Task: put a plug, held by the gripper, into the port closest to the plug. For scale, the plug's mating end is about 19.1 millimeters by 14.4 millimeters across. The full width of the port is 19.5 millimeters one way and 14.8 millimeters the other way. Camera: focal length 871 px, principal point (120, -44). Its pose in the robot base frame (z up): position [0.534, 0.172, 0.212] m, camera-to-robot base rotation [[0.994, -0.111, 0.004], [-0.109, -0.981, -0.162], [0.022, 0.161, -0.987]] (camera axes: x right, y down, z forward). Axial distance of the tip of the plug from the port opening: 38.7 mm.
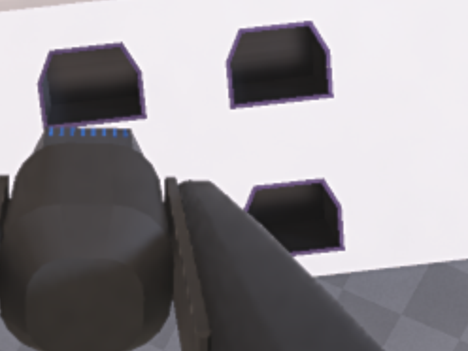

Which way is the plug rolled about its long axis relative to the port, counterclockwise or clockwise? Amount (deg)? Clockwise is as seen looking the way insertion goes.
8° clockwise
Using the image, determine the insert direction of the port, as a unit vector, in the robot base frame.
[0.00, 0.00, -1.00]
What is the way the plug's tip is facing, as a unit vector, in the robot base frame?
[-0.01, 0.00, -1.00]
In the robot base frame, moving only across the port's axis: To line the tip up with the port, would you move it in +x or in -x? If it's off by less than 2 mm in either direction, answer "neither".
neither
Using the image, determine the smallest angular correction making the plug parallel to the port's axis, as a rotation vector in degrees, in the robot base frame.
[0, 0, 0]
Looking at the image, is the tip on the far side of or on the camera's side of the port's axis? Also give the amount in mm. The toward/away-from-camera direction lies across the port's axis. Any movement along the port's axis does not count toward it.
1.6 mm to the far side
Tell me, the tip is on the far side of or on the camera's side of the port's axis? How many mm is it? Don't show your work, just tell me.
1.6 mm to the far side
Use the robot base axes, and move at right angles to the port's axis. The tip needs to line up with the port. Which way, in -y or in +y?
+y
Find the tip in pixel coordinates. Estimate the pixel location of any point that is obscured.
(87, 170)
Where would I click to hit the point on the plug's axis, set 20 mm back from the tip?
(86, 229)
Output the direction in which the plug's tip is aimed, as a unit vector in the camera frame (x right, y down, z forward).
[-0.03, -0.16, 0.99]
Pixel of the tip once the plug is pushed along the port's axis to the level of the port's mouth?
(90, 93)
